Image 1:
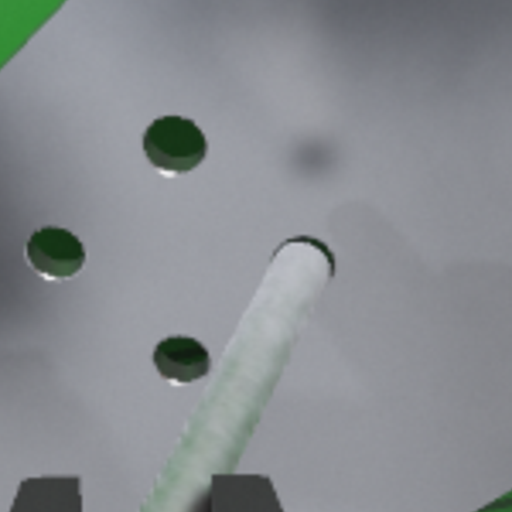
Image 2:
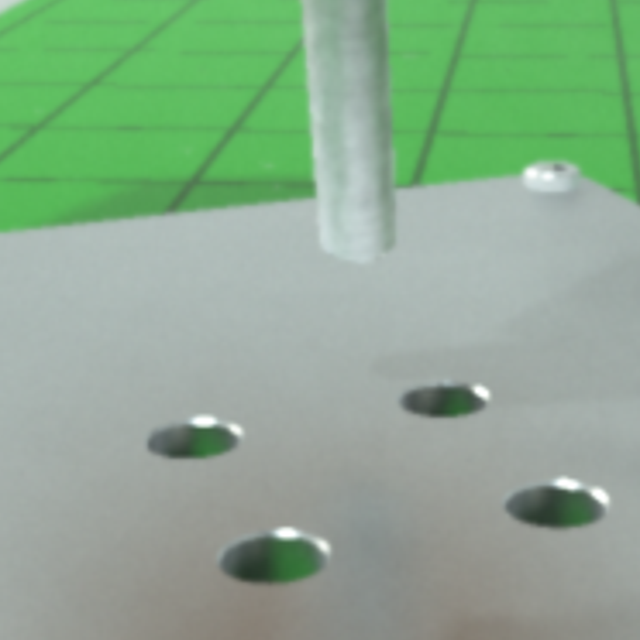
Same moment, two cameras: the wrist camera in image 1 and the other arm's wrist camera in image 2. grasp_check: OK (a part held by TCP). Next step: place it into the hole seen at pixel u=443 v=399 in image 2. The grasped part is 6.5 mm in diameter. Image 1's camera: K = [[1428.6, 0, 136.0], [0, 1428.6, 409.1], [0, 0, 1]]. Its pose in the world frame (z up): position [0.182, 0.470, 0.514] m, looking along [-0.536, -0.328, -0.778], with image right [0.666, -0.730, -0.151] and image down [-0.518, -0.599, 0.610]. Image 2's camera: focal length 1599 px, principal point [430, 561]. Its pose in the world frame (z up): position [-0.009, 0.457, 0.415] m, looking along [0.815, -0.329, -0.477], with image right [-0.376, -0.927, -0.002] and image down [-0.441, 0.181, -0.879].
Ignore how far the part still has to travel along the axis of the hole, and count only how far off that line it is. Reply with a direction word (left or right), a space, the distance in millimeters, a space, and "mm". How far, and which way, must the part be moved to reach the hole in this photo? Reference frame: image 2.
right 7 mm

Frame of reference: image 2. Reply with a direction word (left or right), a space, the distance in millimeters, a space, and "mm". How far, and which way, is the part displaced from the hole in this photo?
left 7 mm

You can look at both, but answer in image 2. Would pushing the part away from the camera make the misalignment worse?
Yes

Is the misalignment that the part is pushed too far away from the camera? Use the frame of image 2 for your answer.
Yes

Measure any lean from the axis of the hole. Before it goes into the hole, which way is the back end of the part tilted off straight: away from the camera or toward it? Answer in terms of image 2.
The back end is tilted 14° toward the camera.

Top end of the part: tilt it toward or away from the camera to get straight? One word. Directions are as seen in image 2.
away

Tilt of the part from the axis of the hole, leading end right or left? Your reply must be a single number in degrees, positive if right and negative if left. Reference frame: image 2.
+1
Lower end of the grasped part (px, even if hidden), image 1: [304, 262]
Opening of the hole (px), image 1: [303, 264]
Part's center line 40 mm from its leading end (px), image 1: [182, 501]
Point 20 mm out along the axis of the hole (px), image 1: [293, 357]
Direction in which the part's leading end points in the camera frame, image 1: [0.37, -0.64, 0.67]
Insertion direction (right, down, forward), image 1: [0.15, -0.61, 0.78]
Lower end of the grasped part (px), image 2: [359, 248]
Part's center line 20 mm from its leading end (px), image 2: [345, 23]
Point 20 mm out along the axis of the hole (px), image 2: [443, 171]
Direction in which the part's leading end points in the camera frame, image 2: [0.02, 0.74, 0.67]
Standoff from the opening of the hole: 12 mm
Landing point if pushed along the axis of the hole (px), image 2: [362, 383]
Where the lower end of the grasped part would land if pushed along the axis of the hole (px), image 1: [310, 207]

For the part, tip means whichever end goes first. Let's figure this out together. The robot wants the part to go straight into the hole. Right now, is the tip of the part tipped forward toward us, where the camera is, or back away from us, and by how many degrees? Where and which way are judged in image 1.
Forward toward us, 5 degrees.
